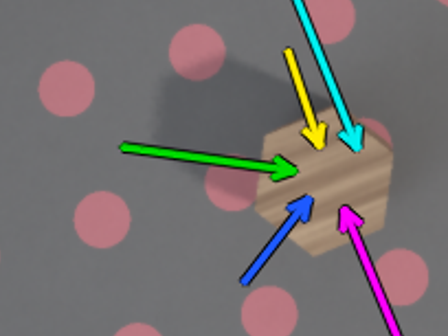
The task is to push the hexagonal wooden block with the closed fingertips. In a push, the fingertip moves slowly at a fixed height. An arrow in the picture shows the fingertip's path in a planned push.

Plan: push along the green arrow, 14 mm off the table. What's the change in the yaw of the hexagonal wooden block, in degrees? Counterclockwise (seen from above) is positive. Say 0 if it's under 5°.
0
